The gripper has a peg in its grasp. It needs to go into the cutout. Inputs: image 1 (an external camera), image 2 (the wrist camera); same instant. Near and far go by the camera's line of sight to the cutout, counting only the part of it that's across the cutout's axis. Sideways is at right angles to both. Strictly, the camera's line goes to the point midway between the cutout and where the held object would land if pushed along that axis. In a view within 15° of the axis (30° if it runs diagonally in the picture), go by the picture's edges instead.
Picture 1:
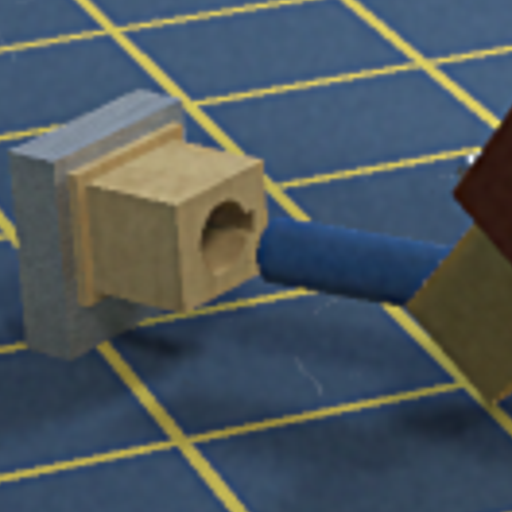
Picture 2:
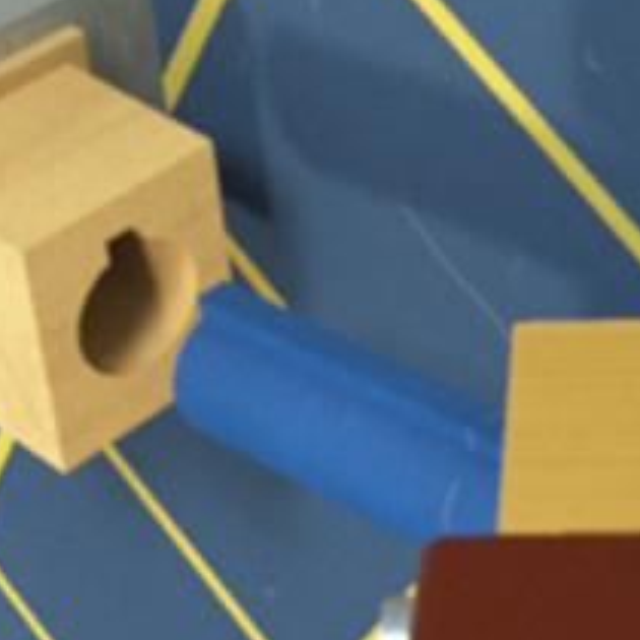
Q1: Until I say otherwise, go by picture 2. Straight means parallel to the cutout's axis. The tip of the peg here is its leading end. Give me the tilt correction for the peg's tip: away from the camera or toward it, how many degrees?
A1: Toward the camera, 5°

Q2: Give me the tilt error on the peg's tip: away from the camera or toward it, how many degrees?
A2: Away from the camera, 5°

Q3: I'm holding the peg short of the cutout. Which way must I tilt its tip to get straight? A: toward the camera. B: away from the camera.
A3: A

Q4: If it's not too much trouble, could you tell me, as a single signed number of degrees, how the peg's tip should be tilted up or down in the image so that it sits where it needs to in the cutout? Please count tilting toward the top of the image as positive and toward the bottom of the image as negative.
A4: +4°

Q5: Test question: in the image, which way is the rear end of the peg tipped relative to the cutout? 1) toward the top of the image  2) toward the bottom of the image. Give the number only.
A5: 1

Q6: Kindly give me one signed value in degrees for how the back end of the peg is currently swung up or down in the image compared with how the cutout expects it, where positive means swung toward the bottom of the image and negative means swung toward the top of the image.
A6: -4°
